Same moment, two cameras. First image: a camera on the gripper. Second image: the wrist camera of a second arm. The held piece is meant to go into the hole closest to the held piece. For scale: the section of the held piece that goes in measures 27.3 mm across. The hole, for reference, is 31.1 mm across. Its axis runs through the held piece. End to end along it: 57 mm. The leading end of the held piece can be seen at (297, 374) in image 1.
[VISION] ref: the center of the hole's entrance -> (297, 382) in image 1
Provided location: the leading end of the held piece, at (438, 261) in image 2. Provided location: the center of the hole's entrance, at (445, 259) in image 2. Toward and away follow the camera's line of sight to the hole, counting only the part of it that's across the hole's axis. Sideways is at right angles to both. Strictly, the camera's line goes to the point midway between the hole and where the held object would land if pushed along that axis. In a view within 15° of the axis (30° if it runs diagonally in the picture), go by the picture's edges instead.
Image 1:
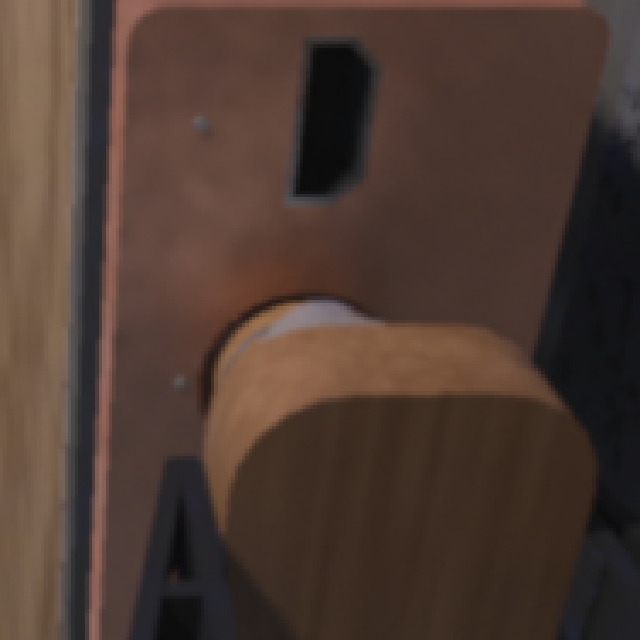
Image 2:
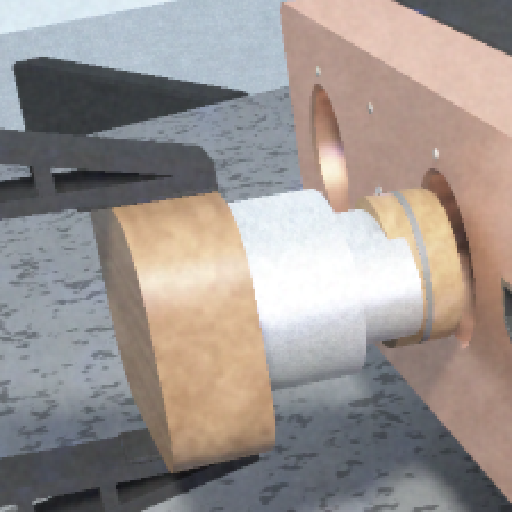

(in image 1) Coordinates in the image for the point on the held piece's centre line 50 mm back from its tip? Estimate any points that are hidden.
(378, 564)

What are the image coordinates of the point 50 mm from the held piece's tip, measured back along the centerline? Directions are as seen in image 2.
(166, 313)

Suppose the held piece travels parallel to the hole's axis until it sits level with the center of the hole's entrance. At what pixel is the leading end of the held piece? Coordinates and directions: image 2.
(450, 259)

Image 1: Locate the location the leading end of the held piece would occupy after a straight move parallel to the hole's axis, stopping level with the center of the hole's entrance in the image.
(294, 367)

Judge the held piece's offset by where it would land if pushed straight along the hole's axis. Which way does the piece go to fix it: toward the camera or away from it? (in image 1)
Away from the camera, 3 mm.
